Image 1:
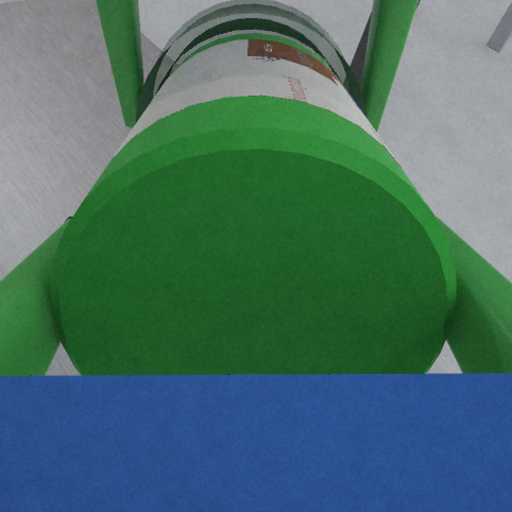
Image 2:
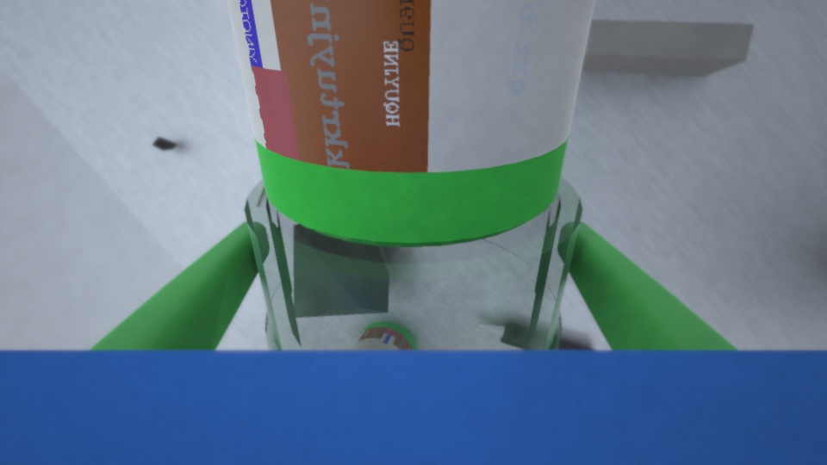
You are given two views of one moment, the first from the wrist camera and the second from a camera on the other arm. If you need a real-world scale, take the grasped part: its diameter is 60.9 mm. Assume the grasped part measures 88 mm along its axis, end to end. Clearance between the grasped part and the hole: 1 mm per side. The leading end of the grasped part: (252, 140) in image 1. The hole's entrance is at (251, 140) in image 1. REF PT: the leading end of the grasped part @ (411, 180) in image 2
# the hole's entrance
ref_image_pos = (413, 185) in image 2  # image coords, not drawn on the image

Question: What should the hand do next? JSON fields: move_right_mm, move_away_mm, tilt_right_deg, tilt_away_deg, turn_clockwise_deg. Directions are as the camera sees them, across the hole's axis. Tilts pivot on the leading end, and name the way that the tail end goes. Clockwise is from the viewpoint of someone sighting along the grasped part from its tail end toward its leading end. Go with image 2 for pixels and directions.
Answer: {"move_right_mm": 0.4, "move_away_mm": 0.5, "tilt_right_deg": 0, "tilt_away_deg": 0, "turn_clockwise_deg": 0}
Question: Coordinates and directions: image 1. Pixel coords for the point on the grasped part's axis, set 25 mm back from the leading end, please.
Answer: (253, 171)
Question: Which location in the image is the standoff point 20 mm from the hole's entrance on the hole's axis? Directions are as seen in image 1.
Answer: (251, 163)
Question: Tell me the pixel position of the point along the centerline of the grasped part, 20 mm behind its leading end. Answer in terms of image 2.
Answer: (411, 84)
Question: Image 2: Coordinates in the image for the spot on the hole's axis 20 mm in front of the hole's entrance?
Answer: (413, 92)
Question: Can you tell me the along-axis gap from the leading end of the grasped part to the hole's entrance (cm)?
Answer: 0.15
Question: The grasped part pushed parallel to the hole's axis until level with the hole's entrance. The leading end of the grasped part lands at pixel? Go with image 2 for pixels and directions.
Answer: (411, 186)
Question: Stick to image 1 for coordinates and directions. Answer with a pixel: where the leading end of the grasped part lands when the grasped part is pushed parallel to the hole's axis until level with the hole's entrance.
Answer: (252, 138)
